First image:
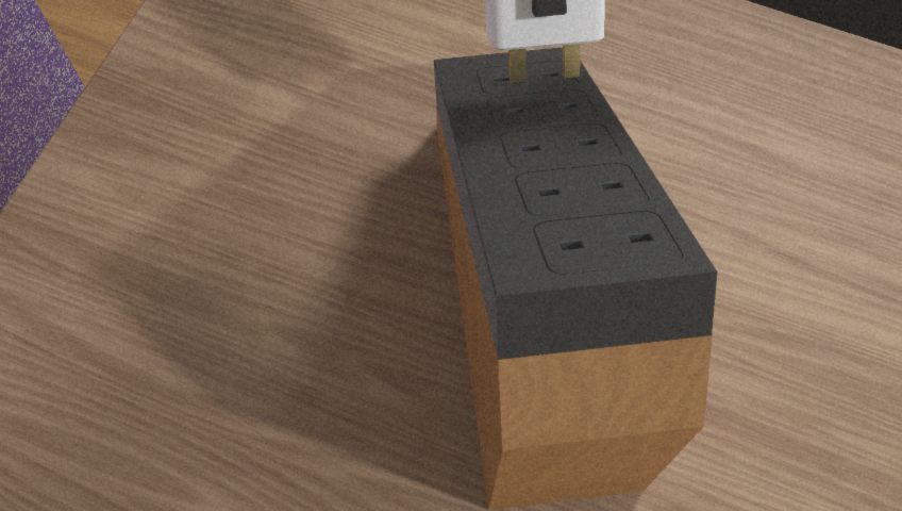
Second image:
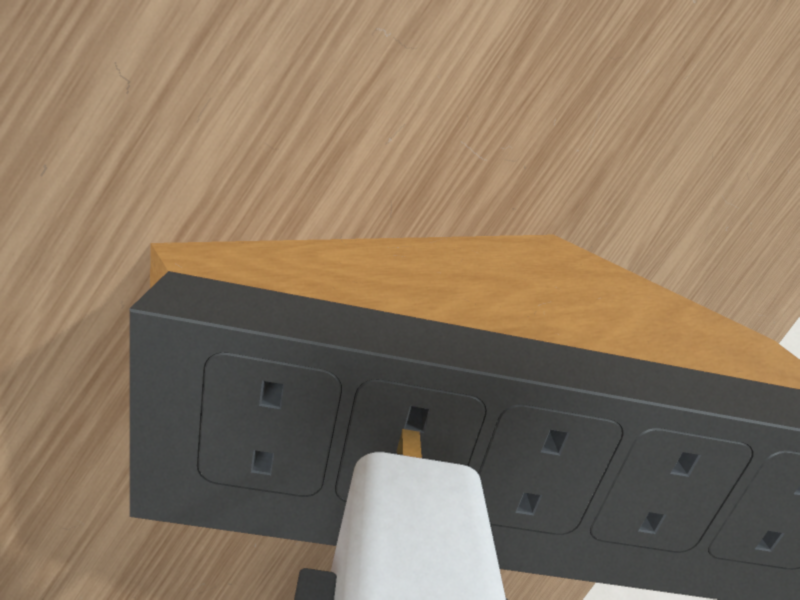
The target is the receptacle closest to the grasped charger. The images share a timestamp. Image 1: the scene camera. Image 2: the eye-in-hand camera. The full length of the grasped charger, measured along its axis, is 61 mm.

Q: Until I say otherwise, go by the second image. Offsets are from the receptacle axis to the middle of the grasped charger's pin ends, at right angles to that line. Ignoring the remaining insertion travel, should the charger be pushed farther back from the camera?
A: Yes.
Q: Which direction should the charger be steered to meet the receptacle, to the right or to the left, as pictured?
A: It should be steered to the right.
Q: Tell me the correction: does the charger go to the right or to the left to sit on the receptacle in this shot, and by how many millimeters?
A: To the right, 2.6 millimeters
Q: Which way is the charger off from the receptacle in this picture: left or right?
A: left
